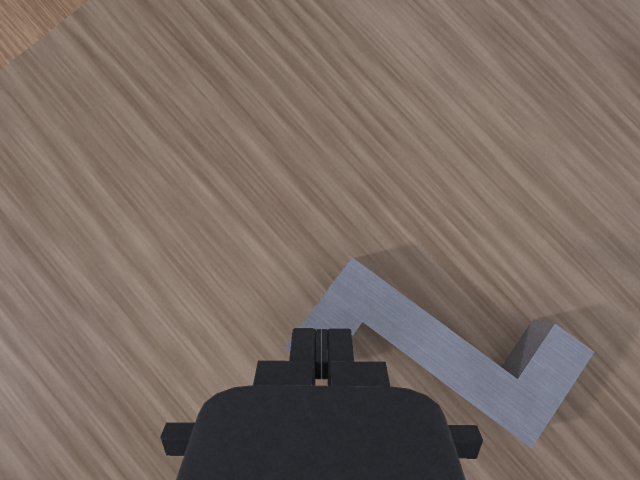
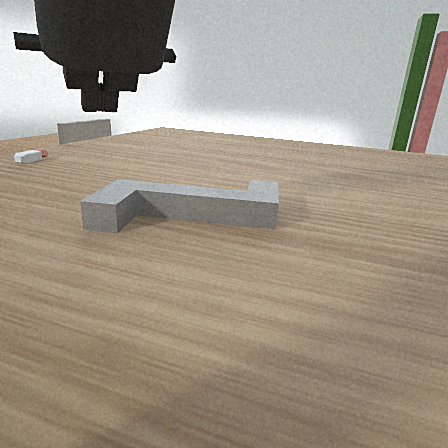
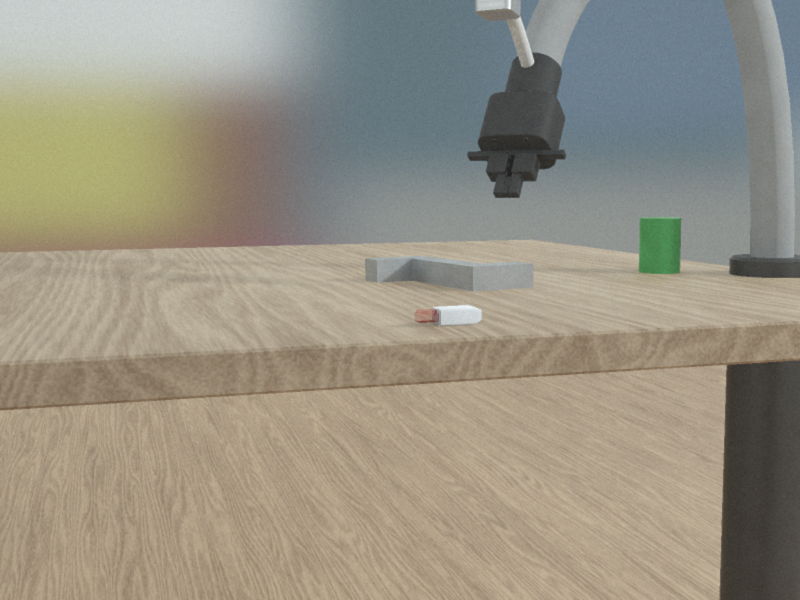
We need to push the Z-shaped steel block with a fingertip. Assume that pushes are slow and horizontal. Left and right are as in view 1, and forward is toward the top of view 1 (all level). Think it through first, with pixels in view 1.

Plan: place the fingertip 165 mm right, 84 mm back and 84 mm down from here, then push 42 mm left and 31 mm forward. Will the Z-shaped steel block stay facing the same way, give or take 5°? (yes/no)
Center of mass: [433, 346]
Path: [580, 452] to [511, 401]
Looking along the push, its line passes 2 mm right of the center of mass.
That leaves almost no lever to turn it.
Answer: yes
